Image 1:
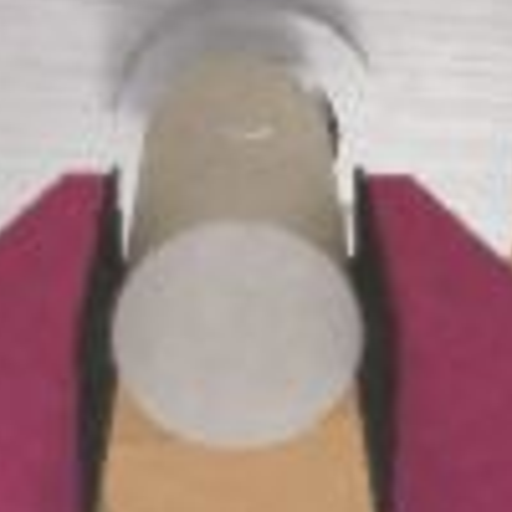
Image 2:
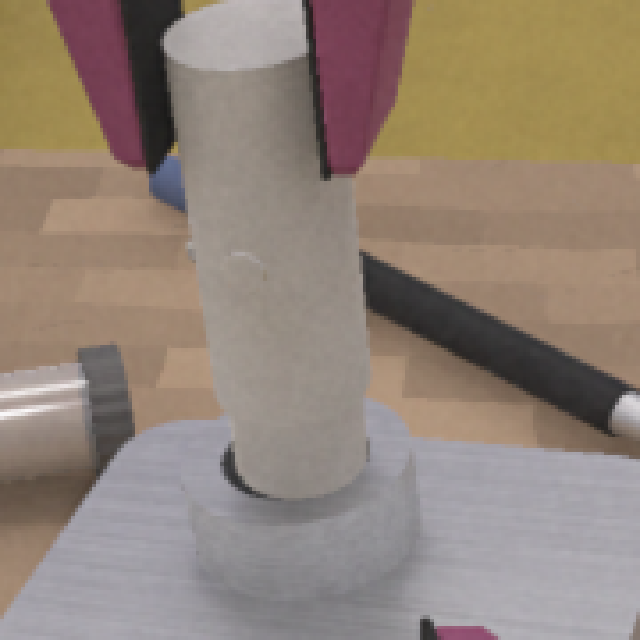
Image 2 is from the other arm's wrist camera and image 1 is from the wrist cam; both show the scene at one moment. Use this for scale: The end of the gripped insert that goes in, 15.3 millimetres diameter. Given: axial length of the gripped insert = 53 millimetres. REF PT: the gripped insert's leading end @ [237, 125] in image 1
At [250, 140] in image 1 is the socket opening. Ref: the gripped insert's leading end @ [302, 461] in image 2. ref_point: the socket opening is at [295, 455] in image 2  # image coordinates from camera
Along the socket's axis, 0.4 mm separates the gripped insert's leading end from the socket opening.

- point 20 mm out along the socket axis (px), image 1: [260, 207]
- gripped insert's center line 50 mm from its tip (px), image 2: [252, 60]
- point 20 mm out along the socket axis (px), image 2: [270, 307]
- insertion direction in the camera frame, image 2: [0.18, 0.80, 0.57]
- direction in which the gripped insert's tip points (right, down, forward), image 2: [0.14, 0.80, 0.58]
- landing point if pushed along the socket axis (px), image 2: [302, 464]
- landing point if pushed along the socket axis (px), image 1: [236, 124]
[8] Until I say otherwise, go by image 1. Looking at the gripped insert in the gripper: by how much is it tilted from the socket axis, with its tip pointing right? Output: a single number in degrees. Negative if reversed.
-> 2.0
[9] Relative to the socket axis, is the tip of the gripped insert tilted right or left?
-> right
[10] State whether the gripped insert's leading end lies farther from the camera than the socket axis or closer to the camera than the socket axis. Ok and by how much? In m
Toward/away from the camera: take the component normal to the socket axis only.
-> closer, 0.0019 m
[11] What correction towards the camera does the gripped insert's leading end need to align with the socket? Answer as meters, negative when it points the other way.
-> -0.0019
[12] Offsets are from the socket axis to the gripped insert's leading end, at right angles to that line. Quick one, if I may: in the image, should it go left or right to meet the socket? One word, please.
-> right
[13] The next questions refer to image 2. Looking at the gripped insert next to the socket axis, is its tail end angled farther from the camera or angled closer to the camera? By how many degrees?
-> closer, 0.9°
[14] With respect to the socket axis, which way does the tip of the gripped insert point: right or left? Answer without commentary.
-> left
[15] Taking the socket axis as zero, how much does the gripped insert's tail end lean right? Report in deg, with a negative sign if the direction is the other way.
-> 1.9
